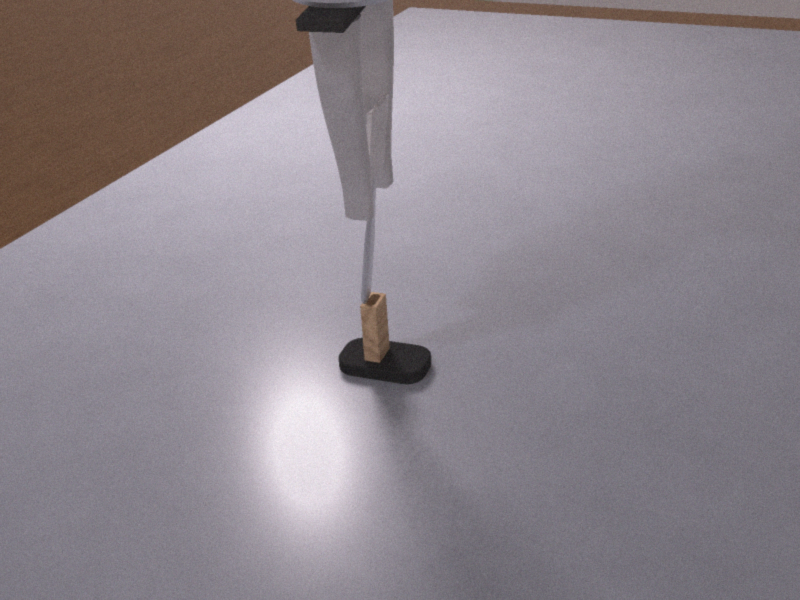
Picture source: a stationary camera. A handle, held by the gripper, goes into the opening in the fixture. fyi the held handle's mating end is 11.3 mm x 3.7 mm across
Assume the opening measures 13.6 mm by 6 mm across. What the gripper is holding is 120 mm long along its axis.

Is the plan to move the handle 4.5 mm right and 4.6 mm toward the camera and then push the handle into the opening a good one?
Not yet. That move goes the wrong way. Swing the handle's top 7 degrees left and 3 degrees away from the camera, pivoting on its leading end. Roll it 4 degrees clockwise, as seen from its top. Move the handle 4.5 mm right and 4.6 mm away from the camera. Then guide it straight in.

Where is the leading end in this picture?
x=365, y=300

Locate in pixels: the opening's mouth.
x=373, y=299

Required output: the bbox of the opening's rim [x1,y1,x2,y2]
[365, 293, 380, 305]

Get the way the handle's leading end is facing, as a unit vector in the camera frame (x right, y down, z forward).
[-0.07, 0.84, 0.54]

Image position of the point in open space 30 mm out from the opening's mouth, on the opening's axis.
x=369, y=253

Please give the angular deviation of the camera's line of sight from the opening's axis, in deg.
60 degrees

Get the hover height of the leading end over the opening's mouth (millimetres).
2.1 mm

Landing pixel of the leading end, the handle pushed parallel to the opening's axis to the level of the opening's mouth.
x=365, y=304

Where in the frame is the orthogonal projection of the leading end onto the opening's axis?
x=372, y=296
